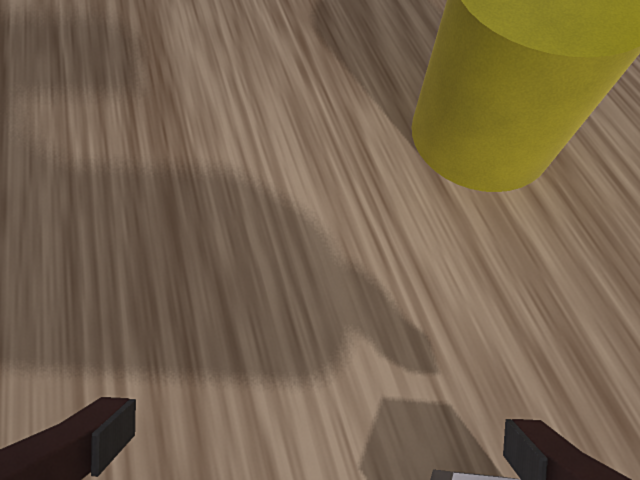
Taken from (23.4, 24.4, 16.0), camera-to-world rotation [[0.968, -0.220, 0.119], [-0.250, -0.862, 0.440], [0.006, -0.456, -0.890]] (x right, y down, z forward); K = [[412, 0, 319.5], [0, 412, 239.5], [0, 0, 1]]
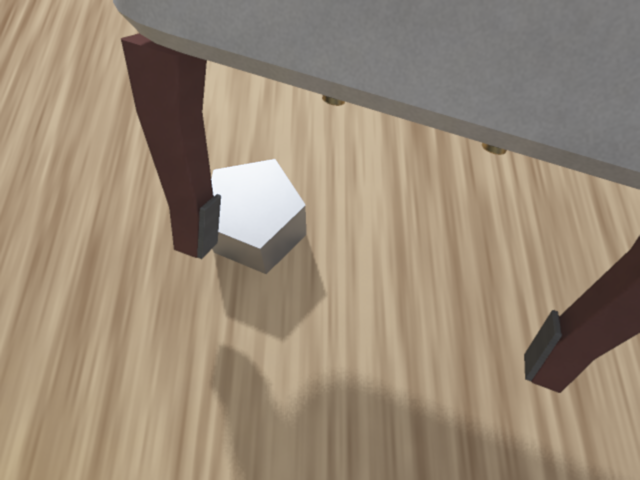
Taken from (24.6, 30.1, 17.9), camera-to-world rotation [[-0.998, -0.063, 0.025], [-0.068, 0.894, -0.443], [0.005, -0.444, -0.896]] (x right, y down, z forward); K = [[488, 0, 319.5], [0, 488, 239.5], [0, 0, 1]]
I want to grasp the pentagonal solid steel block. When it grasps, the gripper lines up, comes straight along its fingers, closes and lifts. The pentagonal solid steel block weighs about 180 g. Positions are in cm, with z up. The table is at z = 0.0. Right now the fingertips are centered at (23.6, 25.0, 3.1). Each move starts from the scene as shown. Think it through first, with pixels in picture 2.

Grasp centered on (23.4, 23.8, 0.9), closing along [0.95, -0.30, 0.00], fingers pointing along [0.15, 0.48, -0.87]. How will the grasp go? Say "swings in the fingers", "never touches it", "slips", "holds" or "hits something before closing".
Open fingertips: (232, 246) and (502, 344)
Their height above the table: 0.9 cm
Way in: a finger hits the pentagonal solid steel block at (218, 188).
Answer: hits something before closing

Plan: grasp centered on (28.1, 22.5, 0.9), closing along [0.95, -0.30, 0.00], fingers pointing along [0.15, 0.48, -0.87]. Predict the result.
Open fingertips: (119, 209) and (369, 300)
Their height above the table: 0.9 cm
Way in: clear.
The fingers overlap it by 2.0 cm from their tips.
Width at the pads: 3.3 cm
Once gripped, the pads press on it about 20° from head-on.
Weight: about 180 g
Center of mass: (254, 216)
The pads can hold that.
Answer: It's held firmly, and lifts cleanly.

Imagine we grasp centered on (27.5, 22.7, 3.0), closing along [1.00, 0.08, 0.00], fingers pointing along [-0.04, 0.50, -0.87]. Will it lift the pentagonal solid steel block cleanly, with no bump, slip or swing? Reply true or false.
Open fingertips: (93, 235) and (401, 231)
Their height above the table: 3.0 cm
Way in: clear.
Between the pads: nothing. They close 0.4 cm short of it.
Answer: false

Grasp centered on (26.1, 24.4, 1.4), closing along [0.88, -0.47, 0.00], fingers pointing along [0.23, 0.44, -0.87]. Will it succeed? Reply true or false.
Open fingertips: (170, 229) and (418, 378)
Their height above the table: 1.4 cm
Way in: clear.
The fingers overlap it by 1.4 cm from their tips.
They only catch its edge, so the first finger pushes it aside.
Answer: false
